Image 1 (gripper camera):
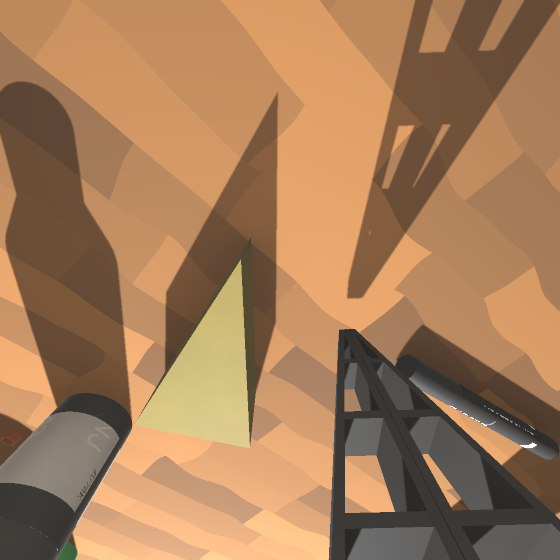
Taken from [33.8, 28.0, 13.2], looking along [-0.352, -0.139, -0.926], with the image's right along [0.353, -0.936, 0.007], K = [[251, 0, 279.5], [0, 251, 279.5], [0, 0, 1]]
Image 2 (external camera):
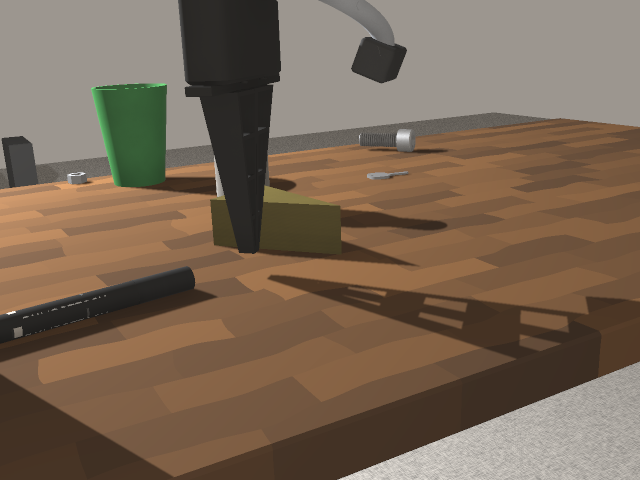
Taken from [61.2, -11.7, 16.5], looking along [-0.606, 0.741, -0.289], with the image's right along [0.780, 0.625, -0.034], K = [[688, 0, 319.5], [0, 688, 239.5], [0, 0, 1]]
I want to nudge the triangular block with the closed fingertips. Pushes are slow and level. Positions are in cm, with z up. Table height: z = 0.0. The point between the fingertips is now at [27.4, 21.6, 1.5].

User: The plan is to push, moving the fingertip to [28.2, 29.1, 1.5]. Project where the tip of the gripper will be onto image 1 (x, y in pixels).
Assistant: [219, 282]

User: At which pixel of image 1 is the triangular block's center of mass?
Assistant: [215, 362]

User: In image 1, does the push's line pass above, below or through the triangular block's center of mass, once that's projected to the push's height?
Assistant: Above it

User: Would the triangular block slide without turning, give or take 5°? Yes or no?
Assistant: No

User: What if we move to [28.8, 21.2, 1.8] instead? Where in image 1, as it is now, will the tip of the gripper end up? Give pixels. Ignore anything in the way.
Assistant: [366, 323]
